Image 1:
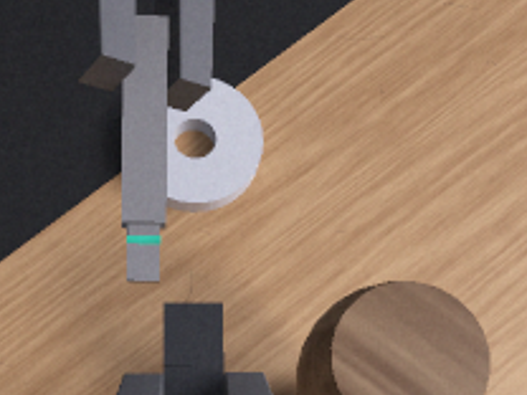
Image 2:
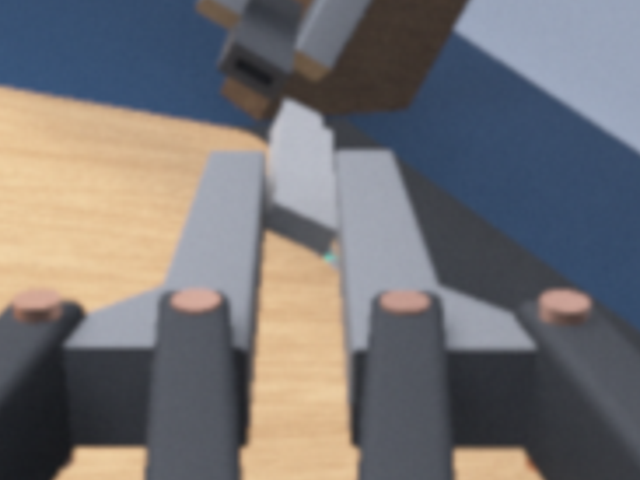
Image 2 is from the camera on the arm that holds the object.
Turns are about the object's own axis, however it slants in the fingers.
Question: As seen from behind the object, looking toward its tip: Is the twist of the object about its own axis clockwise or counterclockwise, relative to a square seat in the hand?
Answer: Clockwise
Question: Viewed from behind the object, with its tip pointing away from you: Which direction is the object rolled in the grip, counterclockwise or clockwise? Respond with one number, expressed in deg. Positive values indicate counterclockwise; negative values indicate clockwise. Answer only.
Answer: -26
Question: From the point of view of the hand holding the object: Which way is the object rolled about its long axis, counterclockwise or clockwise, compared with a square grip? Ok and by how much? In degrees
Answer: 26 degrees clockwise
